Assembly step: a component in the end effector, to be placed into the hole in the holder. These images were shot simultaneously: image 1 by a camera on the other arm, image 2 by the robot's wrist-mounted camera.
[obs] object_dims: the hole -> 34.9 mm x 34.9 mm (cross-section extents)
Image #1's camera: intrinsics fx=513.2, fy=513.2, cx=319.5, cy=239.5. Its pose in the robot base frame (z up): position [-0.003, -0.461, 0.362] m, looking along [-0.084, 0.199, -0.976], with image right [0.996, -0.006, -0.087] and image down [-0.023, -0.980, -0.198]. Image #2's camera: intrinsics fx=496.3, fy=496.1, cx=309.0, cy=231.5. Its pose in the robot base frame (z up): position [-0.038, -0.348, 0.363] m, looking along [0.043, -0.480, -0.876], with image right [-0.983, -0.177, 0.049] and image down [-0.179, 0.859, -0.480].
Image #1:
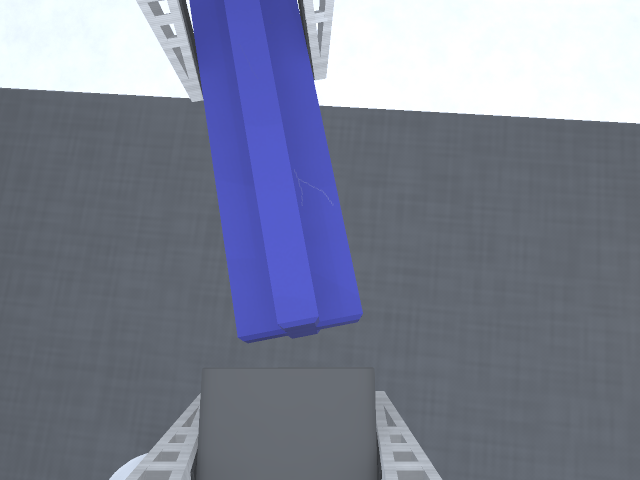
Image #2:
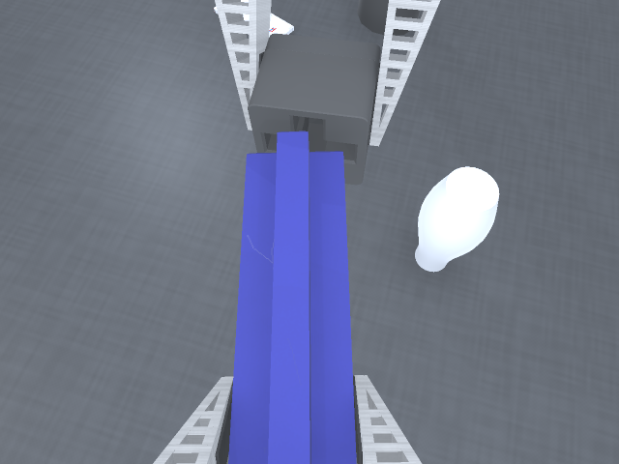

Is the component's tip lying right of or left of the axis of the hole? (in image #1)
right

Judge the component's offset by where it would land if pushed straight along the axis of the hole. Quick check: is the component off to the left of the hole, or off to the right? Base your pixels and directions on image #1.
It's off to the right.
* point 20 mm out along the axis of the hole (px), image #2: [299, 192]

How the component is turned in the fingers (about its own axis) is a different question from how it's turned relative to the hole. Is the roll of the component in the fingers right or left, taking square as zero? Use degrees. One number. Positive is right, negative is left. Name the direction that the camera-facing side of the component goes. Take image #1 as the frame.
0

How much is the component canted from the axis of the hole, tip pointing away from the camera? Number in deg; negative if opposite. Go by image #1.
-2

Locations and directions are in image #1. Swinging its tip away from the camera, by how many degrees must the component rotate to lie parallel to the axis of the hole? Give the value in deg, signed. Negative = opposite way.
+2
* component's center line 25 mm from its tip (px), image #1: [287, 246]
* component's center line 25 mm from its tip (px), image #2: [295, 219]
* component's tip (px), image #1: [302, 331]
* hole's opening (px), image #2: [309, 148]
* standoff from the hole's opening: 9.7 mm

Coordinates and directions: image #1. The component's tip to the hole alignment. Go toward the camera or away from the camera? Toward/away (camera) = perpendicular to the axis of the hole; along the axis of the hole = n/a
away

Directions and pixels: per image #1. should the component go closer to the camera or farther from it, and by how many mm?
farther from the camera, 6.9 mm
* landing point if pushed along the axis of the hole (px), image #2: [300, 137]
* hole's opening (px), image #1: [292, 367]
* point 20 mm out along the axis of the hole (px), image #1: [293, 298]

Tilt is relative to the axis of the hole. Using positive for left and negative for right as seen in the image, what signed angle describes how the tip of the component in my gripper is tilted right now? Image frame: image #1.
-11°

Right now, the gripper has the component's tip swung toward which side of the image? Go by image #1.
Right
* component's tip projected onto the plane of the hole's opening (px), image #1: [302, 367]
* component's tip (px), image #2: [295, 158]
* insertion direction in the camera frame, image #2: [0.18, -0.88, 0.44]
